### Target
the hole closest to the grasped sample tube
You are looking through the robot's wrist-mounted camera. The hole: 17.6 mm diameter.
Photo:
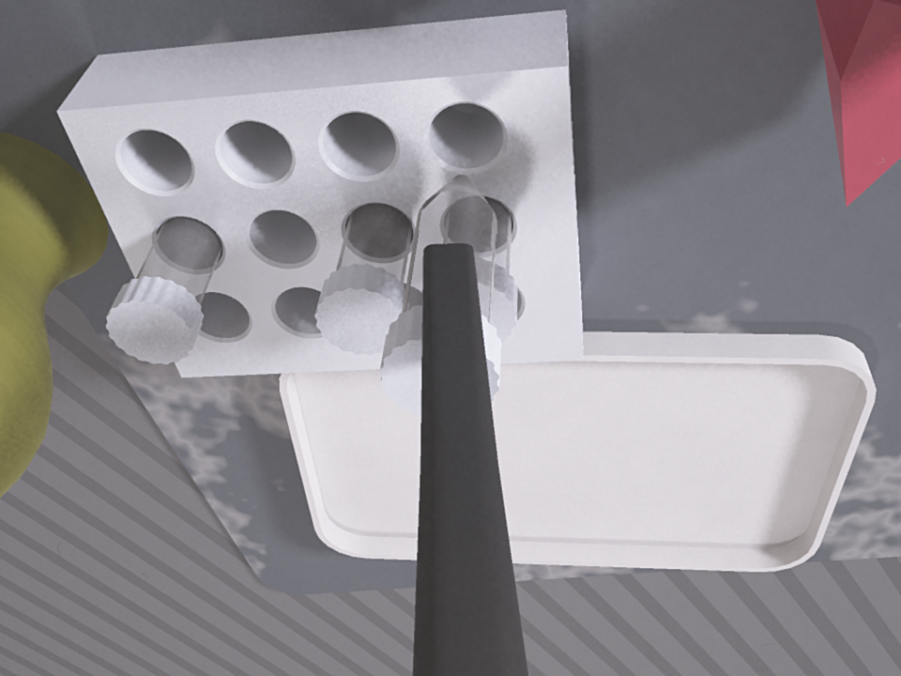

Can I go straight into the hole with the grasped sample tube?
Yes. It's lined up and straight, so push it straight in.
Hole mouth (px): (465, 138)
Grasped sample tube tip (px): (461, 182)
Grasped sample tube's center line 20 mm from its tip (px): (455, 238)
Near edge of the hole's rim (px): (469, 105)
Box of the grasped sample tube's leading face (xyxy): [452, 174, 471, 190]
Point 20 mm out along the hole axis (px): (460, 187)
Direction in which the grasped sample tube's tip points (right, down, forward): [0.07, -0.69, 0.72]
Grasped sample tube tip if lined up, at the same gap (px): (460, 183)
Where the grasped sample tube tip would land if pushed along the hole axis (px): (466, 138)
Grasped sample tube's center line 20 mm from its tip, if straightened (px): (455, 238)
